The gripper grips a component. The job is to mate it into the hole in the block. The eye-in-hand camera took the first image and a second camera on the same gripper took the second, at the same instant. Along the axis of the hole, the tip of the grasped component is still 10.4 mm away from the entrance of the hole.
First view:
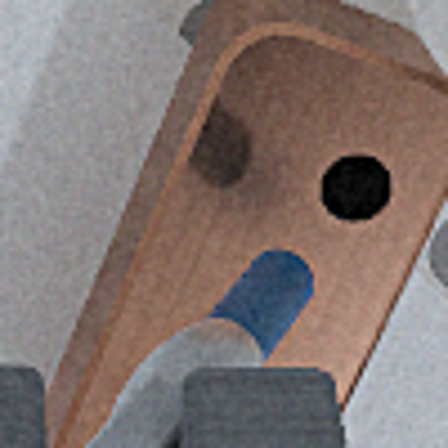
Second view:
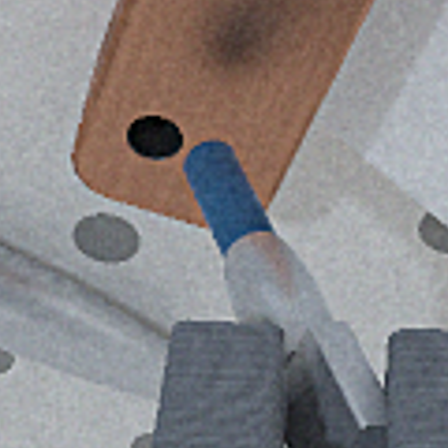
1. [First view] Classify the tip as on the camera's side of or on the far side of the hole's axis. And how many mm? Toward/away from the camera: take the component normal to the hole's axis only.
3 mm to the far side
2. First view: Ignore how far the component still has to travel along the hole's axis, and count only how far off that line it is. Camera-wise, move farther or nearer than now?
Nearer
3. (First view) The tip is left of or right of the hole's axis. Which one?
Left
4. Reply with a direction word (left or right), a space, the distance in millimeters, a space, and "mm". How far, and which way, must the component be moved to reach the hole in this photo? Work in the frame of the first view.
right 9 mm
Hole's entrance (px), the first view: (356, 188)
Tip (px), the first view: (282, 279)
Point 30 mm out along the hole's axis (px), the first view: (405, 313)
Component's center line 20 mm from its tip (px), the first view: (211, 369)
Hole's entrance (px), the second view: (154, 138)
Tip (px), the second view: (208, 161)
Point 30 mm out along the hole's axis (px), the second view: (121, 311)
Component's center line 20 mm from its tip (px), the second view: (262, 273)
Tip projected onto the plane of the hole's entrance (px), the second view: (216, 106)
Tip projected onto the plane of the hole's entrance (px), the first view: (273, 238)
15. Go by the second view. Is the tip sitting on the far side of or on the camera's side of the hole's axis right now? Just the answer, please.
Camera's side
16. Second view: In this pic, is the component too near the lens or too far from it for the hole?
Too near
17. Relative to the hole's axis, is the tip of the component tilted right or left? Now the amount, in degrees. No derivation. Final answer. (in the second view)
22 degrees left
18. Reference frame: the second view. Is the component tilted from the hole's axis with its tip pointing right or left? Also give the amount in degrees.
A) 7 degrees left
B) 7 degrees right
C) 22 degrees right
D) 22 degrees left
D
